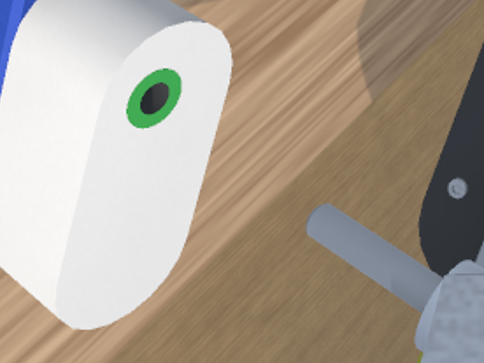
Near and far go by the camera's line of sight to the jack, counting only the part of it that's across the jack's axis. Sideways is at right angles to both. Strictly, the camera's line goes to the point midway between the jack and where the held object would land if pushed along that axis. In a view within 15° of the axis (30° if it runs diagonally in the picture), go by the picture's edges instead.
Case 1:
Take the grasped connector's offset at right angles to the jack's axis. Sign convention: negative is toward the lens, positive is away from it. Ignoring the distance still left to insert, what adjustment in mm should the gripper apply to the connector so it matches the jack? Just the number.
9
